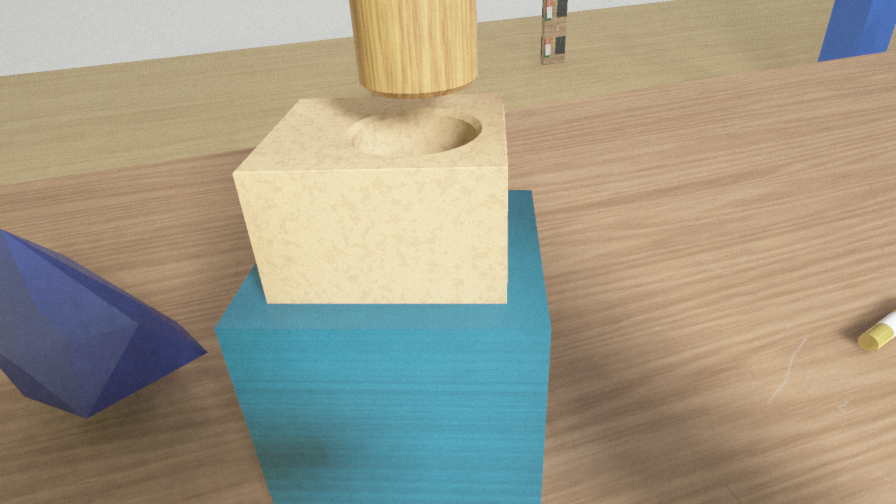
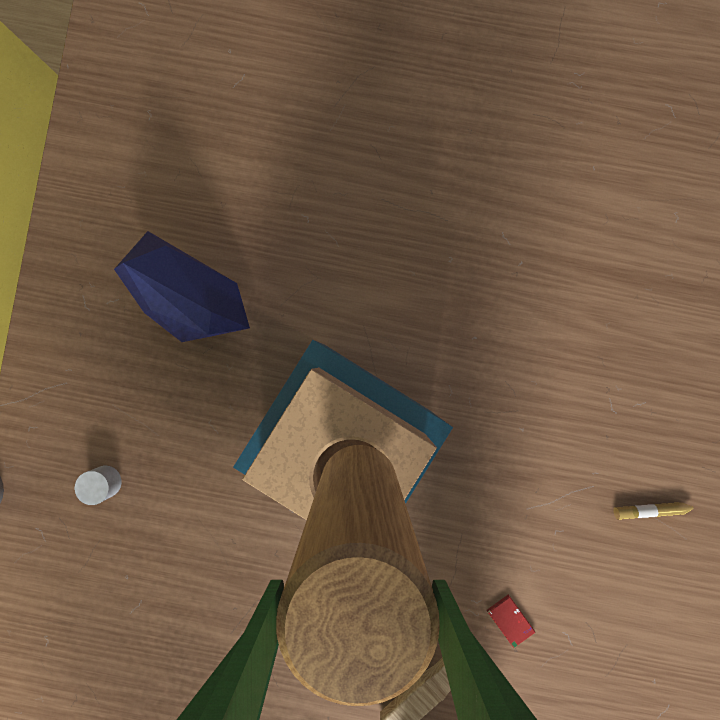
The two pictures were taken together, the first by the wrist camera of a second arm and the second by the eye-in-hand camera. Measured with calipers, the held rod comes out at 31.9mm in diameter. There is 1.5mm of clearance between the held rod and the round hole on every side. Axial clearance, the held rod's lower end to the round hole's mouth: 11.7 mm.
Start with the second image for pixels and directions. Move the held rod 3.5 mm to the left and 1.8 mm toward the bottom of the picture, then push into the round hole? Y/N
Yes. It's already straight, so go ahead.
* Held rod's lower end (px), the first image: [418, 83]
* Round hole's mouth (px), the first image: [413, 129]
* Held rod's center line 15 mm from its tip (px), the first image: [414, 24]
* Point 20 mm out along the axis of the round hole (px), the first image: [407, 55]
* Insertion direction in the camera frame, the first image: [0.05, 0.85, 0.53]
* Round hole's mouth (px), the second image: [351, 478]
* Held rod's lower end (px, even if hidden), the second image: [359, 481]
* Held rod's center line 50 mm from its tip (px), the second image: [358, 522]
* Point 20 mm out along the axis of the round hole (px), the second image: [350, 491]
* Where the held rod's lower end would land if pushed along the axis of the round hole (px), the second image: [359, 474]
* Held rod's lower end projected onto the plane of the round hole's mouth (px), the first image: [422, 125]
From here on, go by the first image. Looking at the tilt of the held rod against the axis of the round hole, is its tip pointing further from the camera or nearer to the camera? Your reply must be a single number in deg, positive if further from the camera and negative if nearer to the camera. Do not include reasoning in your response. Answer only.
0.0
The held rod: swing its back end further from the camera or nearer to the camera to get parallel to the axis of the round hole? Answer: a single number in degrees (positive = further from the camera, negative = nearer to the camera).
0.0
